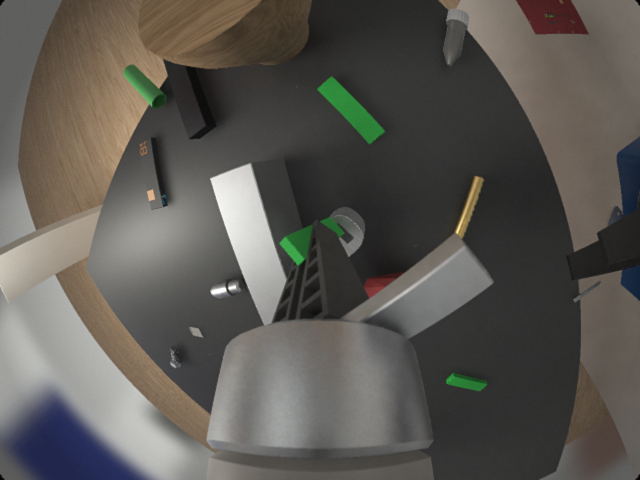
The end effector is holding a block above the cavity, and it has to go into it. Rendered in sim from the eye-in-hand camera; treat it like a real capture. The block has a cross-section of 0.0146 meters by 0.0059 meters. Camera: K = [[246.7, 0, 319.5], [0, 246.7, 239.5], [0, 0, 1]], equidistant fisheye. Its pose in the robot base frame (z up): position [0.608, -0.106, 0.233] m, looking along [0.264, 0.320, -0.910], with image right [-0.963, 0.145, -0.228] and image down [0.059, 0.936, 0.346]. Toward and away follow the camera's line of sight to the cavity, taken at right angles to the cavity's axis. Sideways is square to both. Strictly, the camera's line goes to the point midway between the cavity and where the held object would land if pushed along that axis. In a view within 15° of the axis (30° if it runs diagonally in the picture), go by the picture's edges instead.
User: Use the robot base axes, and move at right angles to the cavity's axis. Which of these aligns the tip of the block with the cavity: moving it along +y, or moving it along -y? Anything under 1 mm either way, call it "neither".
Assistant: +y
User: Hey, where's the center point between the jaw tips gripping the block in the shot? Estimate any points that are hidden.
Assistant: (320, 233)
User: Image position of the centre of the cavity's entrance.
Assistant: (342, 233)
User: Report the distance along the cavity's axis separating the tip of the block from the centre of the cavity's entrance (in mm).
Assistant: 1.7 mm
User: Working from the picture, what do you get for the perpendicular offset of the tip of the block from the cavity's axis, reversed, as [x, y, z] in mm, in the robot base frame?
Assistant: [-4.6, 5.2, 0.0]
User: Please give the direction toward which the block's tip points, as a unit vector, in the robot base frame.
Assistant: [-0.19, 0.11, -0.98]
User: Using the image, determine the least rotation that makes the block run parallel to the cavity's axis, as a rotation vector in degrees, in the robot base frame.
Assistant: [-6, -11, 0]
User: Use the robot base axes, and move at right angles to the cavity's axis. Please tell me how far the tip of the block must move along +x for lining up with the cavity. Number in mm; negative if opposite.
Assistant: -4.6
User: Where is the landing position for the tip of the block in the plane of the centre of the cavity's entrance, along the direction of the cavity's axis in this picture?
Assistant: (335, 226)
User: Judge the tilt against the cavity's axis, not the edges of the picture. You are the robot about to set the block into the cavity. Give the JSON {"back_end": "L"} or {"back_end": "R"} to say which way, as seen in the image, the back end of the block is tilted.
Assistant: {"back_end": "L"}
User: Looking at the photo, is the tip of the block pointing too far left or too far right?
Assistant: It's pointing too far right.
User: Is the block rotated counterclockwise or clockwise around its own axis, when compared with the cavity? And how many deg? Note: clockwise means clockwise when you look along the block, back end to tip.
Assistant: clockwise, 1°
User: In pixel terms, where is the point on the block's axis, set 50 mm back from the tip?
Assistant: (298, 247)
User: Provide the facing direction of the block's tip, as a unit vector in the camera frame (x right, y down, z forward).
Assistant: [0.42, -0.25, 0.87]
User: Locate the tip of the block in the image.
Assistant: (334, 227)
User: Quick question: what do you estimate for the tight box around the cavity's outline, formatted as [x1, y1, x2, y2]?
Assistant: [331, 222, 354, 244]
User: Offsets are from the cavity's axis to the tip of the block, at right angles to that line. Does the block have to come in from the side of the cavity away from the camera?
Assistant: No
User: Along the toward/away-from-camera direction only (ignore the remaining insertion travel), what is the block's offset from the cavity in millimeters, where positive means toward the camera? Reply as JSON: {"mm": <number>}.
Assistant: {"mm": 1.9}
